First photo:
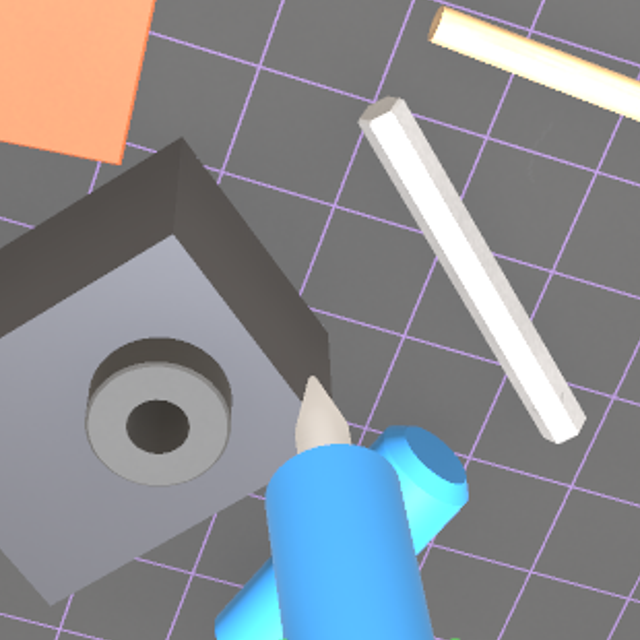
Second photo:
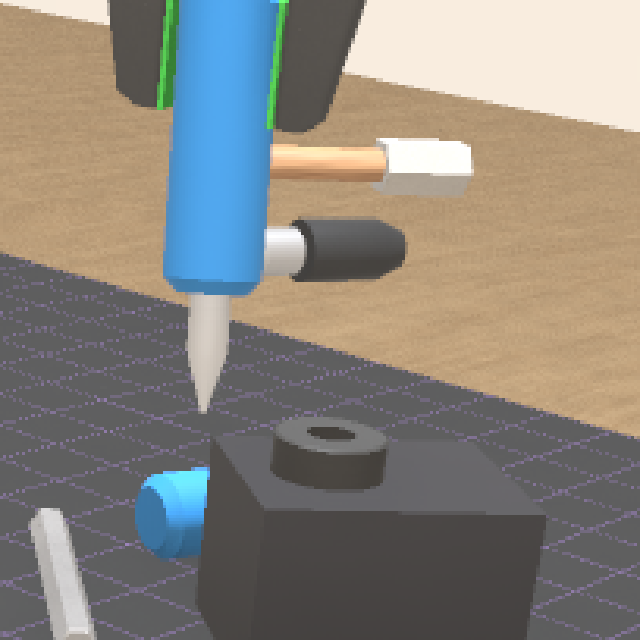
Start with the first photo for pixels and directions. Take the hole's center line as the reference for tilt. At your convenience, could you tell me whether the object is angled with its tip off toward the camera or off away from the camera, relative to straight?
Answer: Toward
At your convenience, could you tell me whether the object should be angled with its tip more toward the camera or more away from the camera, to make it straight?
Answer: Away
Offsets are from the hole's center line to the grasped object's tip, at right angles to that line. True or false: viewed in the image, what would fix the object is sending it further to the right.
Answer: False
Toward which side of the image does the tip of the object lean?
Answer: Left
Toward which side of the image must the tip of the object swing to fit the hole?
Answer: Right
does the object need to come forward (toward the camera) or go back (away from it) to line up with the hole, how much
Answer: back, 8 mm
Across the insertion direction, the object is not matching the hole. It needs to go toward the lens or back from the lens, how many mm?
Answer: Back from the lens, 8 mm.
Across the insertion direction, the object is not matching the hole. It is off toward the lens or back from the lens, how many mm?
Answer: Toward the lens, 8 mm.
